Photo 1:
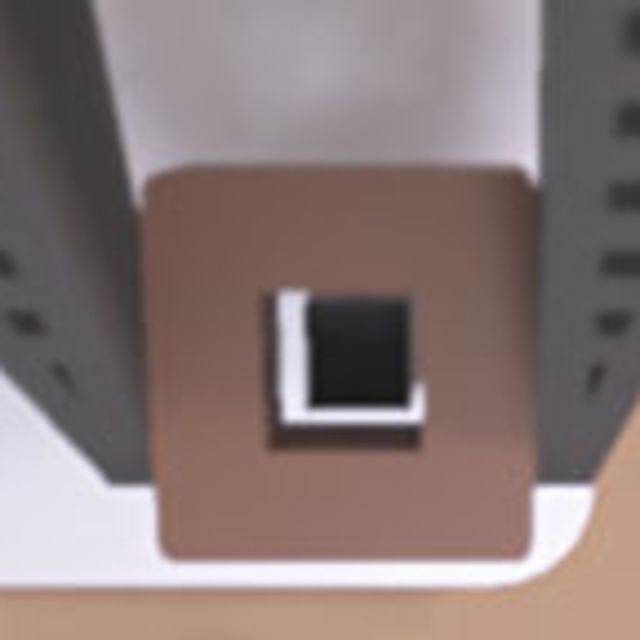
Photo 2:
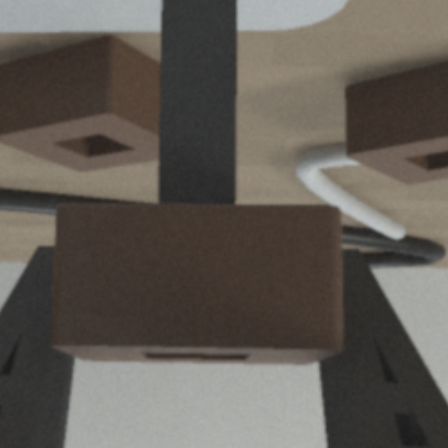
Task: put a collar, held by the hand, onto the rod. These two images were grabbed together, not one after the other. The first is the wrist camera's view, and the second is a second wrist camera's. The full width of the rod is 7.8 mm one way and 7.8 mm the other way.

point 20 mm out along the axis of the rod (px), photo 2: (195, 403)
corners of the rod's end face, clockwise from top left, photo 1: (302, 302), (410, 302), (411, 411), (305, 411)
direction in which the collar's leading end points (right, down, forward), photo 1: [0.00, -0.29, 0.96]
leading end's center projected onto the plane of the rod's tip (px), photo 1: (357, 343)
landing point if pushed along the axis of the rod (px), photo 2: (197, 204)
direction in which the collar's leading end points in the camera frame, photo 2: [0.02, -0.99, 0.17]
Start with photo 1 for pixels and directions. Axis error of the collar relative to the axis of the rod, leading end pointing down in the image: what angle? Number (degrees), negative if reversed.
0
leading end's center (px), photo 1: (354, 348)
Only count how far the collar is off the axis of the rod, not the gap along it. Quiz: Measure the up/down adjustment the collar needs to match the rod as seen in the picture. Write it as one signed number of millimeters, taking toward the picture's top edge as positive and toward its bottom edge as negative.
-1.0 mm
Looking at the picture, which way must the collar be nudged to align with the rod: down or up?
Down
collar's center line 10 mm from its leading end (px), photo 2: (195, 330)
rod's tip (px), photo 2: (197, 206)
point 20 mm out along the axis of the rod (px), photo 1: (336, 401)
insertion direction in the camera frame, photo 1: [0.00, -0.29, 0.96]
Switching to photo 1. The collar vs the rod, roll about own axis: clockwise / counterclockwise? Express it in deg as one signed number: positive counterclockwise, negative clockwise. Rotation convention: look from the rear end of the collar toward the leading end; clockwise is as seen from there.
0
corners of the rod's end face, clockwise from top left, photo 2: (157, 197), (236, 198), (233, 215), (160, 214)
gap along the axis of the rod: 2.8 mm
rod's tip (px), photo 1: (357, 357)
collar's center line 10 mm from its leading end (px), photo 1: (344, 368)
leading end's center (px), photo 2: (196, 231)
